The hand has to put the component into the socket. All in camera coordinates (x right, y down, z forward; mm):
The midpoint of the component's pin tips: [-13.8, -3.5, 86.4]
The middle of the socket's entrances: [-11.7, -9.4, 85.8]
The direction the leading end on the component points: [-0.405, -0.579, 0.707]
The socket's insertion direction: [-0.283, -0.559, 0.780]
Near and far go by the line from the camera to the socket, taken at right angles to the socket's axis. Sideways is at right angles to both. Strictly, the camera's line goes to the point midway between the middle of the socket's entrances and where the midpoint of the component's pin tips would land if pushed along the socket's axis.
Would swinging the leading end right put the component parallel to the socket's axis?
yes
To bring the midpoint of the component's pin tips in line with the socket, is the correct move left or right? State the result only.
right
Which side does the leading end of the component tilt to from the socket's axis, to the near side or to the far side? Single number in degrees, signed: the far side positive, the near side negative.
-4.7
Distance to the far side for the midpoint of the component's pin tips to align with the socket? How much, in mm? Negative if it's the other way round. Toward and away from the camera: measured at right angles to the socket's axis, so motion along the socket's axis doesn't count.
-4.5
